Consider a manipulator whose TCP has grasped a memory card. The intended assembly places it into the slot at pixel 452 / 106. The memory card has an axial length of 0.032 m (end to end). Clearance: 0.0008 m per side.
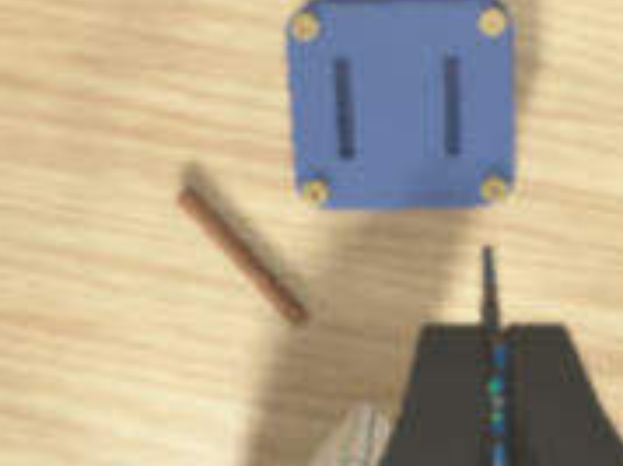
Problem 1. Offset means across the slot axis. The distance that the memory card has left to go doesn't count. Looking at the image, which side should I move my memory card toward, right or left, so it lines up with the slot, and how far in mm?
Left, 4 mm
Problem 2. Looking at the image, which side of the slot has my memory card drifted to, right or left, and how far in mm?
Right, 4 mm
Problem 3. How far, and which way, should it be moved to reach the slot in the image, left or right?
4 mm left
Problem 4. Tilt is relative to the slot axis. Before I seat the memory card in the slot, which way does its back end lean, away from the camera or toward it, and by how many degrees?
Away from the camera, by 3 degrees.
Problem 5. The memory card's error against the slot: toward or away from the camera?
Away
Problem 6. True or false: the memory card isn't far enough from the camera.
False
